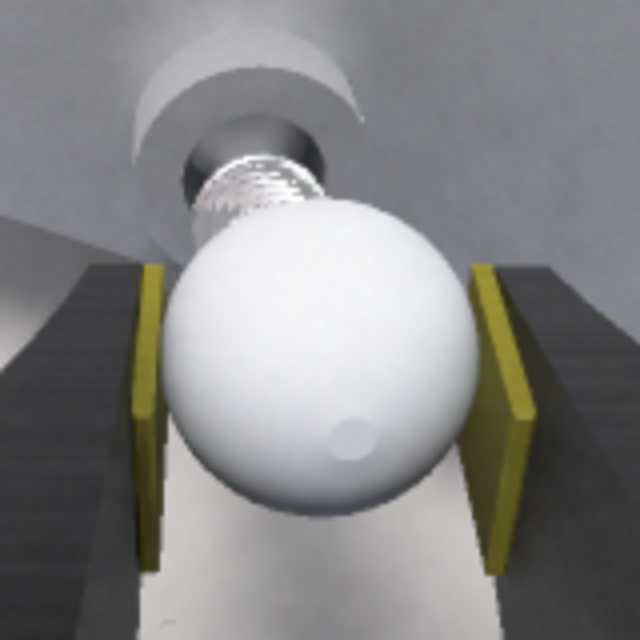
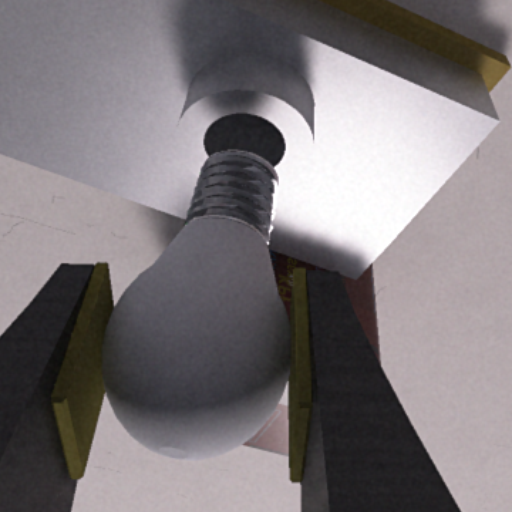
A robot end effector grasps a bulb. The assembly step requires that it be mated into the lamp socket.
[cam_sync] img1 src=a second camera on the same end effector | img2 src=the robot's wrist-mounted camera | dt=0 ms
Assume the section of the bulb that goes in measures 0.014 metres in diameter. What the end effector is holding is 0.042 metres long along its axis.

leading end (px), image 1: (258, 217)
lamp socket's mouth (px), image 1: (254, 181)
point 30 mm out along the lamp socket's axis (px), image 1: (281, 336)
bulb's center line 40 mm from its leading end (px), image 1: (346, 424)
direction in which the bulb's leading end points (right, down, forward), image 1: [-0.12, -0.42, 0.90]
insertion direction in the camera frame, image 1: [-0.04, -0.51, 0.86]
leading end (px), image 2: (240, 175)
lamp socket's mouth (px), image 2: (244, 145)
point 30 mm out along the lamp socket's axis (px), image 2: (221, 289)
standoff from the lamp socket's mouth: 7.8 mm
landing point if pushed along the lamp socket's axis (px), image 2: (245, 144)
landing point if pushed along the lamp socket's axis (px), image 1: (253, 182)

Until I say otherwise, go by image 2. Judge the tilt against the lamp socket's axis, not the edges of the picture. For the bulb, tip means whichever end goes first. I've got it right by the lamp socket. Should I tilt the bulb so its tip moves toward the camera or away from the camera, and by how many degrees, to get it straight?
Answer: Tip away from the camera, 6.1°

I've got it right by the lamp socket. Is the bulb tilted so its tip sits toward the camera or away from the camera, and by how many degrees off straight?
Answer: Tip toward the camera, 6.1°

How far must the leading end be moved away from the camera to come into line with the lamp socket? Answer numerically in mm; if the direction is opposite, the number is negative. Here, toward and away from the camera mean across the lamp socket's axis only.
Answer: 0.2

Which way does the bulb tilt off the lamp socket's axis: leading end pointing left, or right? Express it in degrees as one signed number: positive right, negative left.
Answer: 3.8

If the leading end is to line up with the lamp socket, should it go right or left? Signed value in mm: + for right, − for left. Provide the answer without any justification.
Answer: -0.2

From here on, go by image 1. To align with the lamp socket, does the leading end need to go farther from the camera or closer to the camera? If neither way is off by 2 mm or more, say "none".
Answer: none

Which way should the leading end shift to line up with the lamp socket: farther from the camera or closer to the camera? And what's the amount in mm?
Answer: closer, 0.1 mm
